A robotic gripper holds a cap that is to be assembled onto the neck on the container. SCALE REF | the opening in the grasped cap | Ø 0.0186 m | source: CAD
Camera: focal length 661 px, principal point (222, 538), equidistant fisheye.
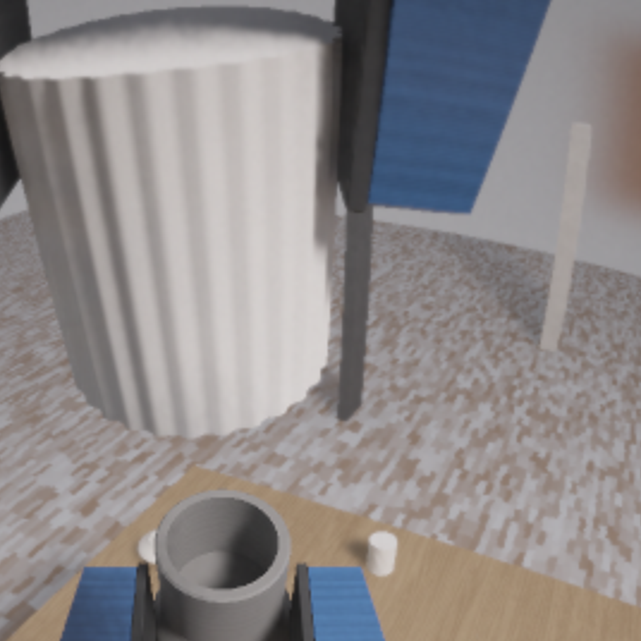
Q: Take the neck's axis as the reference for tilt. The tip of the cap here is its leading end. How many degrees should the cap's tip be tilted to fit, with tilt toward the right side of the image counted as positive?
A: -3°
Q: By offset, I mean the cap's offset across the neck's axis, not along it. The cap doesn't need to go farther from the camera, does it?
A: No, it doesn't.
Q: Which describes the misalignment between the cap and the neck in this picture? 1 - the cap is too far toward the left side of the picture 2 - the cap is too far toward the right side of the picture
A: 1
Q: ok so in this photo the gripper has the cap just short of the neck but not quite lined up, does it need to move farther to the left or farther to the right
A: farther to the right
